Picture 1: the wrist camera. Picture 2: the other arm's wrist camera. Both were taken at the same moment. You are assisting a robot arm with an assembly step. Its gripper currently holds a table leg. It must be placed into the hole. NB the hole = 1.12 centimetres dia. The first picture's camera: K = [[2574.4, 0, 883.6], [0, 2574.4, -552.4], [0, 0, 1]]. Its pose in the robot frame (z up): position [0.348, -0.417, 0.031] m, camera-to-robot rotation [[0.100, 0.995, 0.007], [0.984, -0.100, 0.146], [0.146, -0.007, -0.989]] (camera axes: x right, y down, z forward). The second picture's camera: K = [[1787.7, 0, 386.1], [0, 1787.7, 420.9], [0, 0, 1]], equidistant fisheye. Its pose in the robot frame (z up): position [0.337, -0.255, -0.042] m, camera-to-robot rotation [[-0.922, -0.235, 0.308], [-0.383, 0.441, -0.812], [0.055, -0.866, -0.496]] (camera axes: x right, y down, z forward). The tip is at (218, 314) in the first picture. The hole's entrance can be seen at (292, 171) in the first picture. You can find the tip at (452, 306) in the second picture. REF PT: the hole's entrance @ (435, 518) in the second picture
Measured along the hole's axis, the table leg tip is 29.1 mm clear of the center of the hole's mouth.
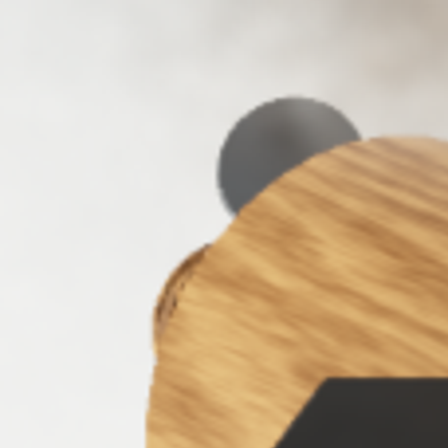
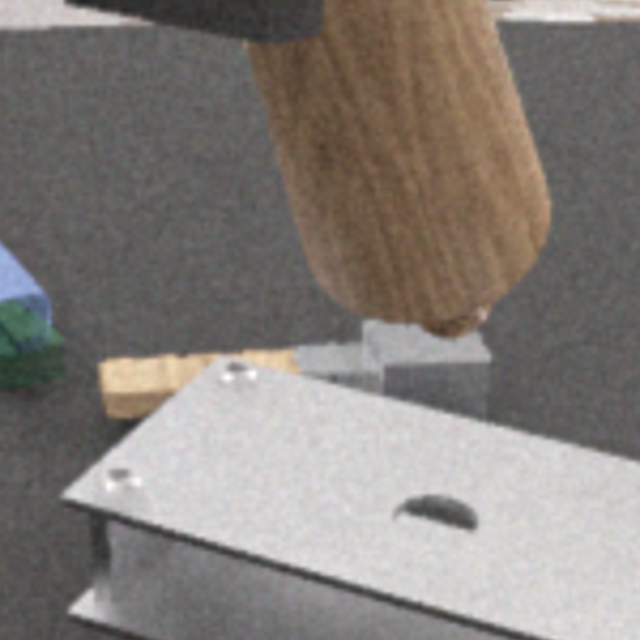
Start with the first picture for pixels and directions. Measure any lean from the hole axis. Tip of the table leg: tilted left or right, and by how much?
Left by 32°
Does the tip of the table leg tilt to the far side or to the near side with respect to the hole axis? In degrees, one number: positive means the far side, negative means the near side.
13
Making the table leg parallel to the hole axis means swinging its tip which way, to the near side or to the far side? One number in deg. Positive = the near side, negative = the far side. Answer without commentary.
13
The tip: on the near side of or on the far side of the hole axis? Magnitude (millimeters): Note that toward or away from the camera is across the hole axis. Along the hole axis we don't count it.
far side, 2 mm
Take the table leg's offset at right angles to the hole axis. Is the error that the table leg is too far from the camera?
Yes
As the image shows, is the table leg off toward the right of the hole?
No
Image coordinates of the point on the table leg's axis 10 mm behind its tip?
(297, 350)
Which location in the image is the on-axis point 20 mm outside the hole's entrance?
(268, 252)
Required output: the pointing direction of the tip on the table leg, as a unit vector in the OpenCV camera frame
[-0.67, 0.03, 0.74]
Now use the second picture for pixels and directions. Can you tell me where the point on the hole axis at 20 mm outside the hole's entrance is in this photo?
(447, 382)
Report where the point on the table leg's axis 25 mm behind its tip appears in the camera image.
(415, 185)
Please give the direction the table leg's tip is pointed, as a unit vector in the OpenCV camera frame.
[0.19, 0.48, 0.86]
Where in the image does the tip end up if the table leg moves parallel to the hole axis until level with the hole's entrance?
(436, 508)
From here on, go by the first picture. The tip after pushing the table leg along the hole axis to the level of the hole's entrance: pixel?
(261, 187)
